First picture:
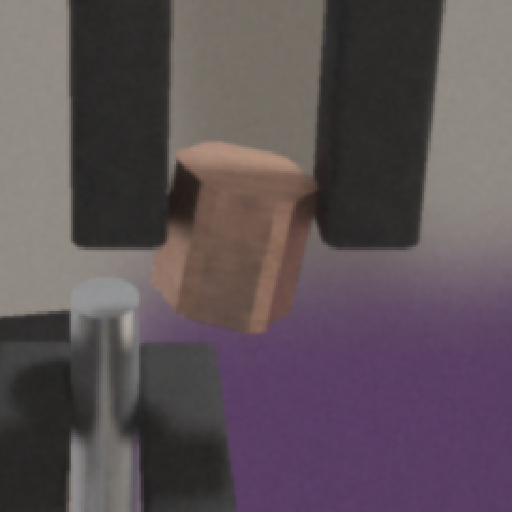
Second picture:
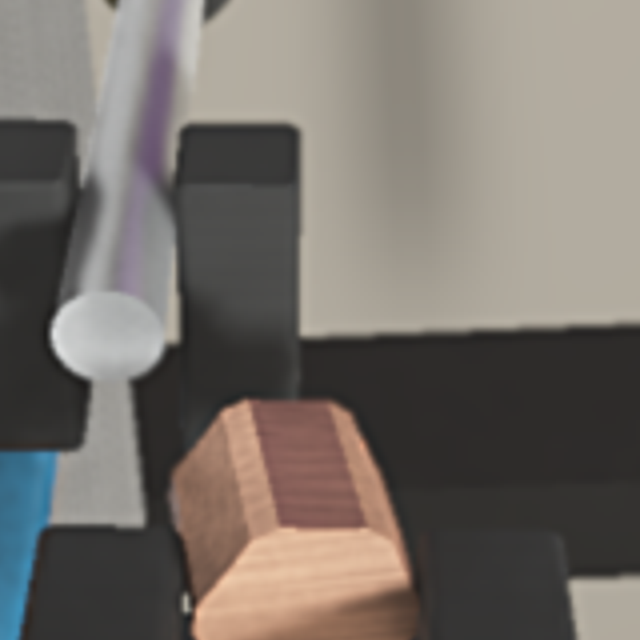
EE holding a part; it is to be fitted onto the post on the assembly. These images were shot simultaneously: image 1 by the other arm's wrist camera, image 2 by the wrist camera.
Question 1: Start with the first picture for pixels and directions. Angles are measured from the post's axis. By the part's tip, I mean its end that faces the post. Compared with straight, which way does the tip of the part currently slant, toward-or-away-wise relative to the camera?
Toward the camera
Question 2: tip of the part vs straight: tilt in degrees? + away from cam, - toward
-7°
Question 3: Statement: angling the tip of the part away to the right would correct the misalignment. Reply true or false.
true
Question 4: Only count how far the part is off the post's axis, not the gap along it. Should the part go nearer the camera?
No
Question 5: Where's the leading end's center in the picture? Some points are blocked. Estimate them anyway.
[219, 295]
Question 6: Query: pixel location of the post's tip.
[104, 297]
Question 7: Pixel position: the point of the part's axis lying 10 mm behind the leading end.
[239, 207]
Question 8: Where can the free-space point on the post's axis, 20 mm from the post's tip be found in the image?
[104, 136]
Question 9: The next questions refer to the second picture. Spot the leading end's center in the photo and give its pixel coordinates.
[274, 482]
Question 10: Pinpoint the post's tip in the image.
[108, 336]
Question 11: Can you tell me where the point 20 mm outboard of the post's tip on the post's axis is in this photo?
[75, 543]
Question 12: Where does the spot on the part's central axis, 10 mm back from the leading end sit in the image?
[298, 576]
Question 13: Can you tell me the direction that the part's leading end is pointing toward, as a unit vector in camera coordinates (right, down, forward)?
[-0.18, -0.32, 0.93]
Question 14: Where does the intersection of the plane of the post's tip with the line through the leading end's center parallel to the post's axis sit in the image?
[276, 428]
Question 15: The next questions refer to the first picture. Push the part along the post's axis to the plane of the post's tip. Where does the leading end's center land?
[217, 341]
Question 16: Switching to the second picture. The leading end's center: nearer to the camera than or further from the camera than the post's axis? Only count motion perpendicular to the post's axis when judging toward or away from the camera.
Further
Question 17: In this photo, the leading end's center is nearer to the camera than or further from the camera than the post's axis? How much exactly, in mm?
Further, 6.9 mm
